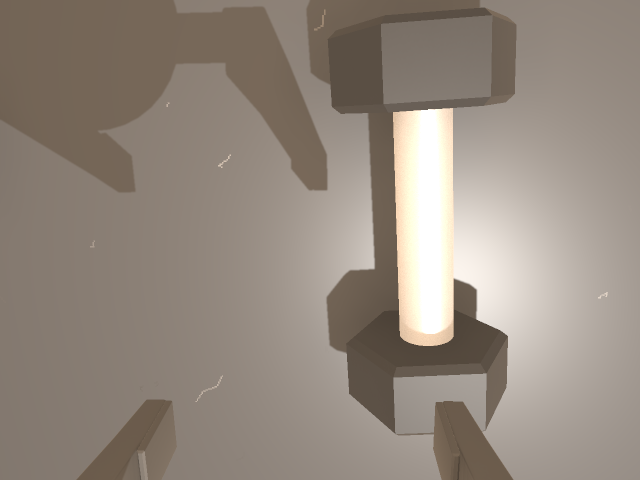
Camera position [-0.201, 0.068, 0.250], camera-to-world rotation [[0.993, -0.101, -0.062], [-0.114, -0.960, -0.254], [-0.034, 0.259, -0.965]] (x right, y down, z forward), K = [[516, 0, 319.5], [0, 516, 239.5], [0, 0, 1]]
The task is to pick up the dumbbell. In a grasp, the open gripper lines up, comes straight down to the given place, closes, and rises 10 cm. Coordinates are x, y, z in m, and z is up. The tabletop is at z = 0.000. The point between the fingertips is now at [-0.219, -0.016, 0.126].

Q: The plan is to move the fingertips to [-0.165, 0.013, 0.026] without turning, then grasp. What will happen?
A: It's held firmly, and lifts cleanly.

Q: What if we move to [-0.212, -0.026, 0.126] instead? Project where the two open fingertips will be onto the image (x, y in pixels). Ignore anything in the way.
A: [206, 450] and [462, 452]

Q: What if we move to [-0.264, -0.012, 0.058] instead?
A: [116, 320] and [290, 320]

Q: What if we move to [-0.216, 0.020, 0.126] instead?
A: [159, 300] and [436, 299]
